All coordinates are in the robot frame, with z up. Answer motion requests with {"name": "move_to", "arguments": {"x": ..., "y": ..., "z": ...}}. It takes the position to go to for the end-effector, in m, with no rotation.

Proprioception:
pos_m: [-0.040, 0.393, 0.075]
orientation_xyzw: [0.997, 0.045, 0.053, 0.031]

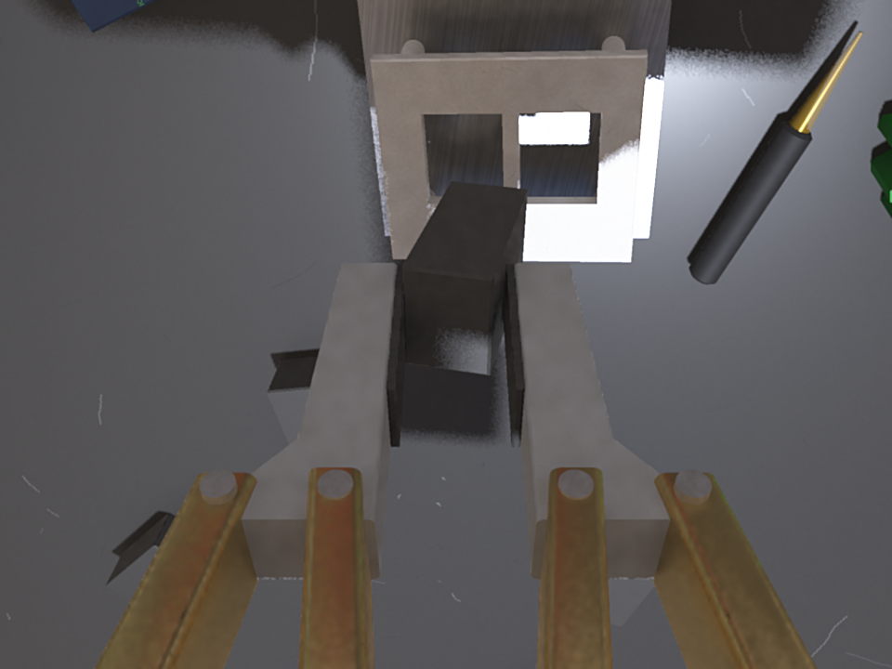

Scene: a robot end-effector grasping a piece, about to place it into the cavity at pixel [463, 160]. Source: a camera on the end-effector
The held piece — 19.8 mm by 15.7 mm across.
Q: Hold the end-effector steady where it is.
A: {"name": "move_to", "arguments": {"x": -0.040, "y": 0.393, "z": 0.075}}
